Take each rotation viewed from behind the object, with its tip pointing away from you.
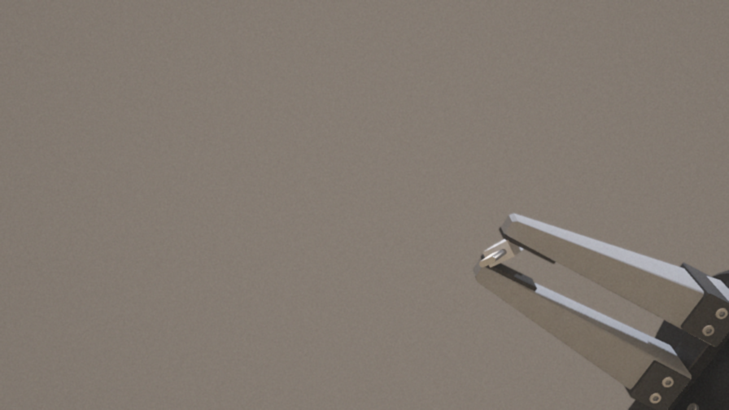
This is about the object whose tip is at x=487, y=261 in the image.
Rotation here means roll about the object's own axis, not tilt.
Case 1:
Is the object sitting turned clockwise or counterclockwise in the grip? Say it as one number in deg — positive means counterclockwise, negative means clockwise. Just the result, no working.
30
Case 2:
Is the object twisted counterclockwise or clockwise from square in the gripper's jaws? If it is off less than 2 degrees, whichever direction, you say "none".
Counterclockwise
